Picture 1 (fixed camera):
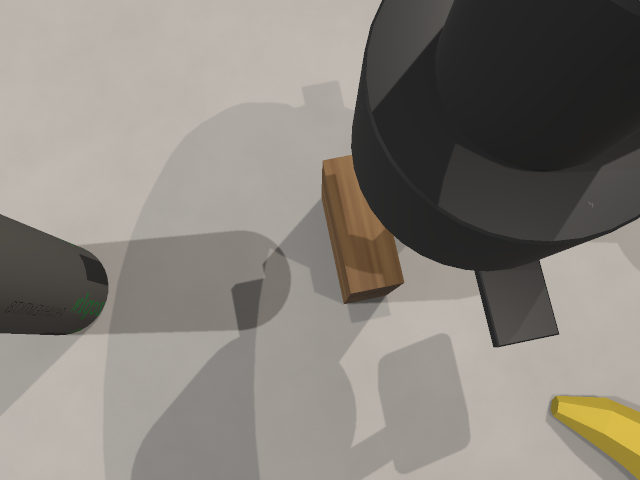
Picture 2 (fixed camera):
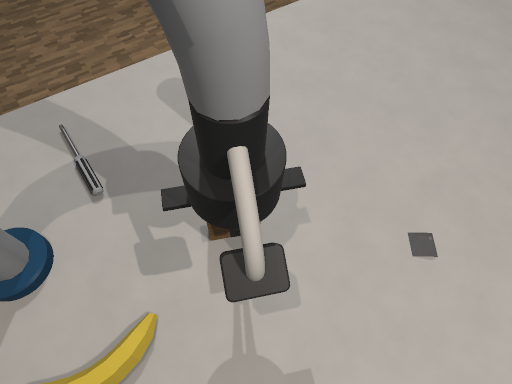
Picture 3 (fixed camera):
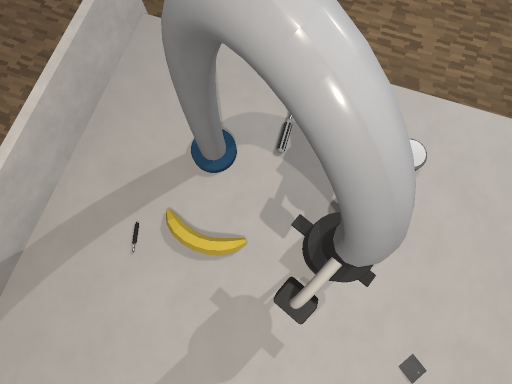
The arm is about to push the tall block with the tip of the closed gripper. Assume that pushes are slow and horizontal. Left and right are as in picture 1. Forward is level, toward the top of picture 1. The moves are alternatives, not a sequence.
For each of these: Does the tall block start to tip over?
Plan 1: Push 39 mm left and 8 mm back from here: Yes
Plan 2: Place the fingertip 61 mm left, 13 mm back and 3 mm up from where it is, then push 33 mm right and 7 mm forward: Yes
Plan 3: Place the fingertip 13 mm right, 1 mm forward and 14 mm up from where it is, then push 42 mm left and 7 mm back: Yes
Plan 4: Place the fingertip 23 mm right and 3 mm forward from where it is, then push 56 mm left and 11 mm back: Yes
